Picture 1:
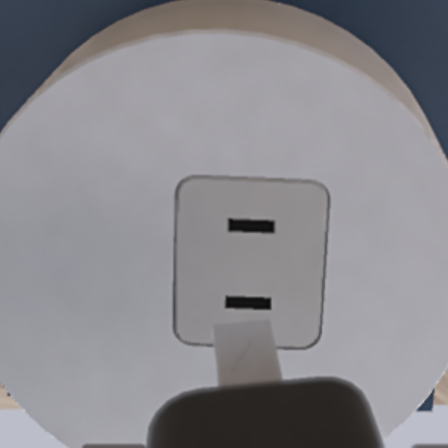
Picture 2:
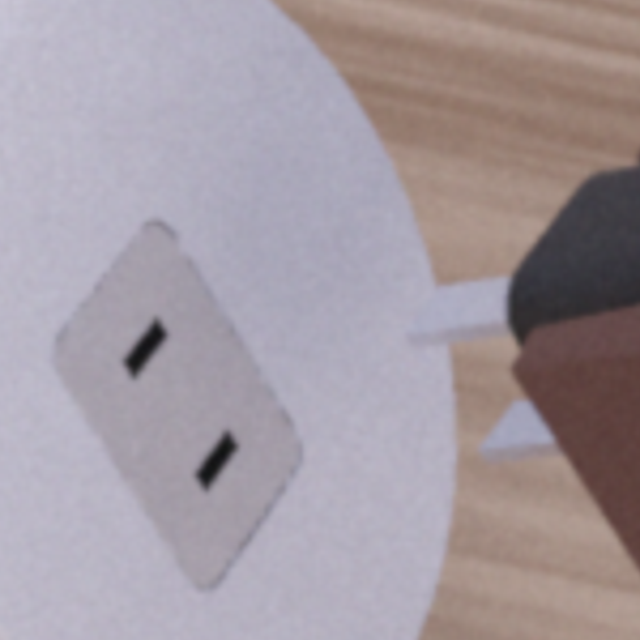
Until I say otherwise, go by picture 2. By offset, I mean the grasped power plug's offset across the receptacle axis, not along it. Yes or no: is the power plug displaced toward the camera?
No

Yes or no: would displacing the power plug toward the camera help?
Yes

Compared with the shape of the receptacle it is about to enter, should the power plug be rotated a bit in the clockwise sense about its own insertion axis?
Yes

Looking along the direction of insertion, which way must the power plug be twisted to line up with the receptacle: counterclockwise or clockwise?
clockwise

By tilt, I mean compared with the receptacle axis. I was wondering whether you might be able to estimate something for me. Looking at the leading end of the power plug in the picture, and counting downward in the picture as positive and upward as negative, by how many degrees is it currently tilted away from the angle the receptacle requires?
-4.1°

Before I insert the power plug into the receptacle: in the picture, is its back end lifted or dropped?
Dropped

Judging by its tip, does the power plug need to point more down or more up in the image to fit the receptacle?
down

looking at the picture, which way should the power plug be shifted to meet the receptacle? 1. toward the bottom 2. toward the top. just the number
2

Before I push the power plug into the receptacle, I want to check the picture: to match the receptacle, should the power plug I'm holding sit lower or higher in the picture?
higher

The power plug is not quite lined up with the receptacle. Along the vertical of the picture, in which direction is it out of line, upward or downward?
Downward

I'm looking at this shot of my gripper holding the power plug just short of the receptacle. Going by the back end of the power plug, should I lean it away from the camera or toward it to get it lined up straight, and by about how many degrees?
Away from the camera, 7.1°
